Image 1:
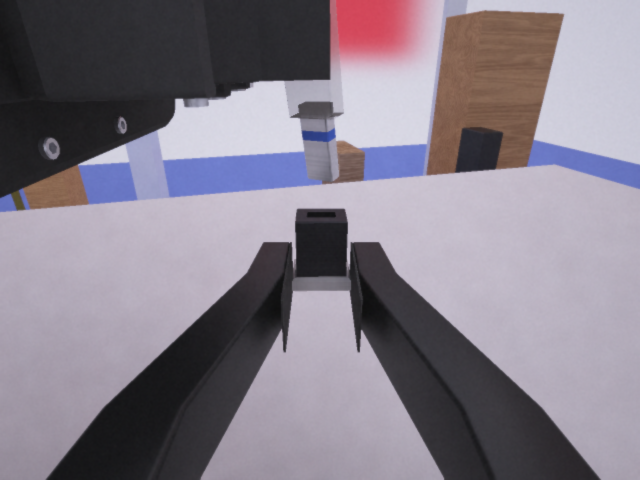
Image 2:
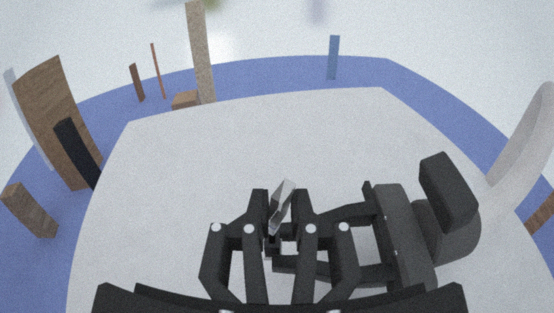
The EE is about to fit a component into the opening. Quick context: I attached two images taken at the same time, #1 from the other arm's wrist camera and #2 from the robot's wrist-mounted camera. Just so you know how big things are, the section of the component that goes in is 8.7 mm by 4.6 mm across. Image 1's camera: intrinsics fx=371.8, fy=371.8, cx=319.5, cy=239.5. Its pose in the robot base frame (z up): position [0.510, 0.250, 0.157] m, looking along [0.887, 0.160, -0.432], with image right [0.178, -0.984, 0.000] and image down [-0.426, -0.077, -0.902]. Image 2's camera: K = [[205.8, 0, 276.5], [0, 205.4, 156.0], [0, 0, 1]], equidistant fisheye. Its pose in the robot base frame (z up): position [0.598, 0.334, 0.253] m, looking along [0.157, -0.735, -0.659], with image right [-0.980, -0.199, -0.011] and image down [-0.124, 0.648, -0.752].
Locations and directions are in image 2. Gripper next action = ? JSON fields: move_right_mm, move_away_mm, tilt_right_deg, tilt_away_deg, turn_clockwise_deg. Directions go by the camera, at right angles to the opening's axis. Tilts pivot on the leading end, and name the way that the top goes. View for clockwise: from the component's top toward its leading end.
{"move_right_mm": -1.5, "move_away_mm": -0.5, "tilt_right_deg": -6, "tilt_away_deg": 7, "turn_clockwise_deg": -32}
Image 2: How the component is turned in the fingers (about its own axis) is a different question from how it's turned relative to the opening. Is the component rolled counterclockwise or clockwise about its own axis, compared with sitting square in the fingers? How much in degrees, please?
32 degrees clockwise
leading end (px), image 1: (323, 177)
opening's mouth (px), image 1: (321, 214)
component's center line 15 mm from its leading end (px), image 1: (317, 126)
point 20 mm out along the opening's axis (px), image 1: (321, 150)
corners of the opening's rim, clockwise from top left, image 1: (306, 211), (335, 211), (336, 217), (306, 217)
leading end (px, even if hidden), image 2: (273, 229)
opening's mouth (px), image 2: (272, 238)
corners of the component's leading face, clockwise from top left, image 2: (274, 223), (279, 227), (273, 236), (267, 232)
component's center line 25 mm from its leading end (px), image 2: (277, 214)
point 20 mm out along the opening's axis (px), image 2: (271, 225)
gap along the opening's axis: 12 mm
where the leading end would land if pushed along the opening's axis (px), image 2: (274, 237)
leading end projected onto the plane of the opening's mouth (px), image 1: (323, 216)
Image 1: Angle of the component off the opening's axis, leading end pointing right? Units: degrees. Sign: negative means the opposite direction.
+6
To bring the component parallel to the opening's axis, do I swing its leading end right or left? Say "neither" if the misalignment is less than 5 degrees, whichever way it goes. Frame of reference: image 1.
left
